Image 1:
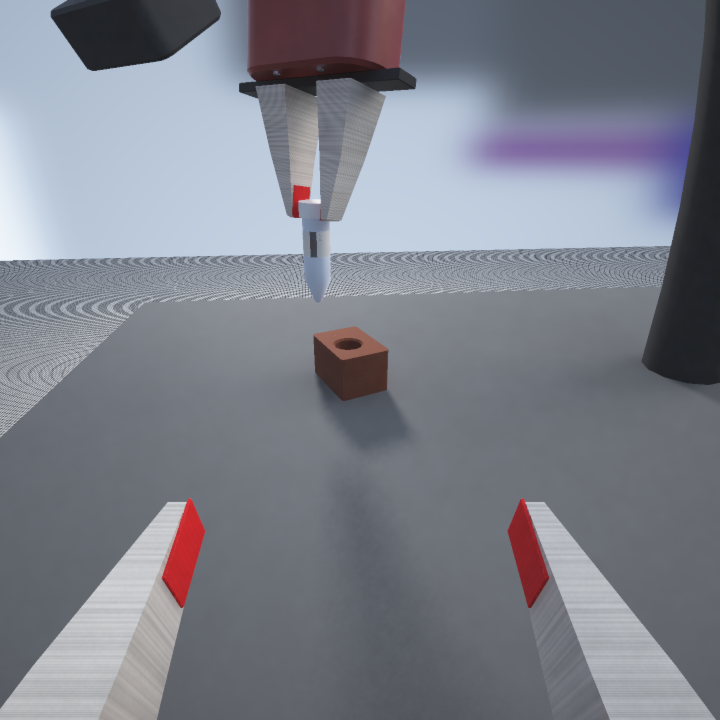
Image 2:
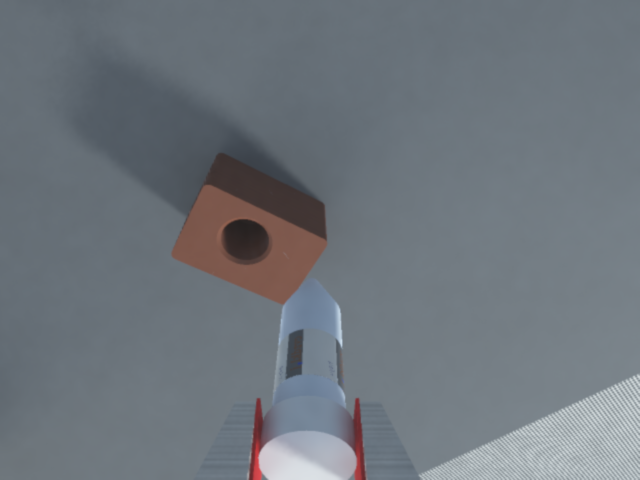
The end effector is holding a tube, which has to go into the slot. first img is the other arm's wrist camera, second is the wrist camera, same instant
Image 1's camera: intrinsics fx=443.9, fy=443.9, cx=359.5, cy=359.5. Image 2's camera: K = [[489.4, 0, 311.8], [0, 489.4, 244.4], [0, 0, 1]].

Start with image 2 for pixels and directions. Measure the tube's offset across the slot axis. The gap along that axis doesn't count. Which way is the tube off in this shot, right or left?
It's off to the right.
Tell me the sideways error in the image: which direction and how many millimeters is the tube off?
Right, 27 mm
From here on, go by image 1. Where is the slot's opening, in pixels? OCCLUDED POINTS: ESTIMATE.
(348, 343)
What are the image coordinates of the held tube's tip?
(318, 301)
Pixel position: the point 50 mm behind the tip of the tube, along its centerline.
(316, 234)
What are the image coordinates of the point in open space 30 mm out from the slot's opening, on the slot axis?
(347, 306)
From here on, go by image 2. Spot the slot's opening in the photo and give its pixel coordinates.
(244, 241)
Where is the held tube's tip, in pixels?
(311, 283)
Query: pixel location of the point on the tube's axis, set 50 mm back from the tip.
(309, 389)
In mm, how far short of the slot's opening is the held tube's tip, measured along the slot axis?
29 mm
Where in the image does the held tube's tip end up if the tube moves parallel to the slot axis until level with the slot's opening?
(311, 242)
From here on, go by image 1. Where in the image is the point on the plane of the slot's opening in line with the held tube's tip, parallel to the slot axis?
(319, 336)
